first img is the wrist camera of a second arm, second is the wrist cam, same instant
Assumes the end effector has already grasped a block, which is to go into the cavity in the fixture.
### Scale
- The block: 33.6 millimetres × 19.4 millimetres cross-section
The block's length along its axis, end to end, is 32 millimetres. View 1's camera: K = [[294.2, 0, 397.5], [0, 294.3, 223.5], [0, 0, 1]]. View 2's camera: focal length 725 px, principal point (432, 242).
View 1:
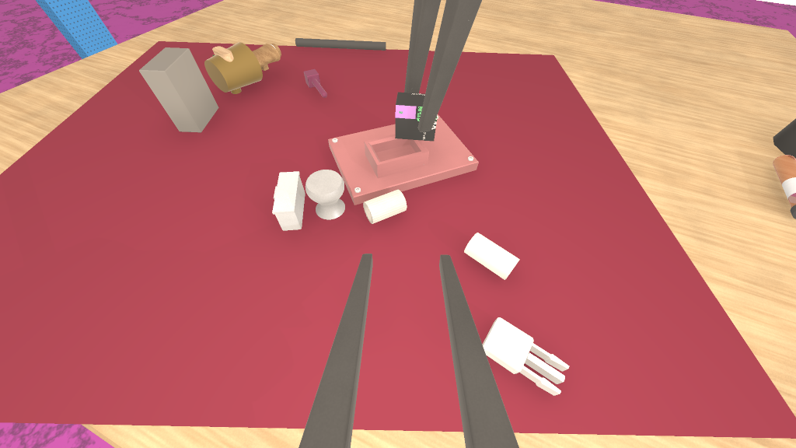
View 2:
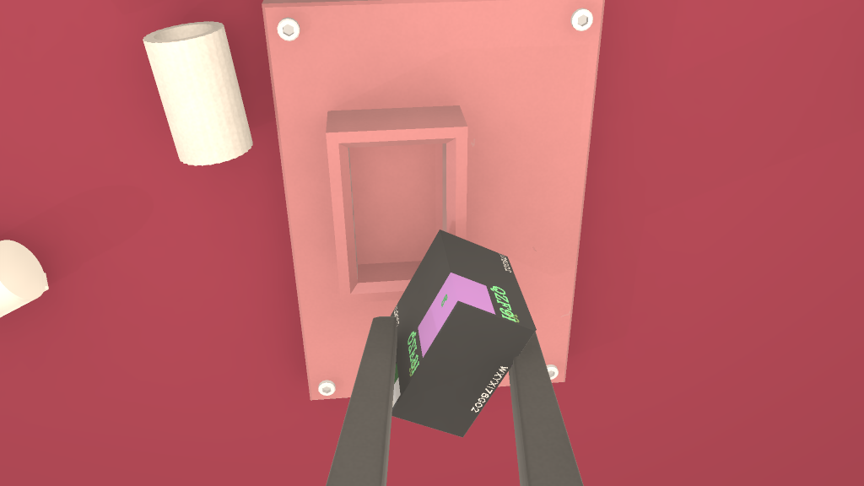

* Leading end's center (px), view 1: (415, 133)
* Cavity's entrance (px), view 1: (396, 146)
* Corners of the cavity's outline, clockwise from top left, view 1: (371, 143), (410, 133), (421, 149), (380, 160)
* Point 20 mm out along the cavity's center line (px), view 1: (396, 125)
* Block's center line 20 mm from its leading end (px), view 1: (416, 112)
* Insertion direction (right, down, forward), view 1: [-0.03, 0.60, 0.80]
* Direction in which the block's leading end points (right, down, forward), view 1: [-0.02, 0.61, 0.79]
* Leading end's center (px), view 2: (442, 294)
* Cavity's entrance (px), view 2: (400, 220)
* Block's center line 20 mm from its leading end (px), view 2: (453, 342)
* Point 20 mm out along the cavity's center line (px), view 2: (405, 262)
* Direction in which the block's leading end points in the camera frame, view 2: [-0.11, -0.49, 0.86]
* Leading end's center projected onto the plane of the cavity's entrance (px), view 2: (442, 293)
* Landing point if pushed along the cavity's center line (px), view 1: (415, 133)

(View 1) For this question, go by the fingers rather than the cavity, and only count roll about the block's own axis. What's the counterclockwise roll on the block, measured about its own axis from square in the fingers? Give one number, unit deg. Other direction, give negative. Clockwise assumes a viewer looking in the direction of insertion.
-27

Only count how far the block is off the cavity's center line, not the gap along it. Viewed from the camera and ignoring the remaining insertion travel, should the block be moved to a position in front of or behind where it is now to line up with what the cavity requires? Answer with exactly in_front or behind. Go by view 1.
in_front

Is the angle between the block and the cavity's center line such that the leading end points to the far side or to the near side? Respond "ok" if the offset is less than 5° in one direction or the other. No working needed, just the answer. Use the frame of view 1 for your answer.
ok

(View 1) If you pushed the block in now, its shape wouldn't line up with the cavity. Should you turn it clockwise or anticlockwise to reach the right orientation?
Turn it anticlockwise.

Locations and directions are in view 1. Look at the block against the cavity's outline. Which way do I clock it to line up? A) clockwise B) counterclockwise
B

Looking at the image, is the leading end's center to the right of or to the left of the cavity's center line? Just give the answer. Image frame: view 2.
Right

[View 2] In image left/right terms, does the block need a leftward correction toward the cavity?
Yes
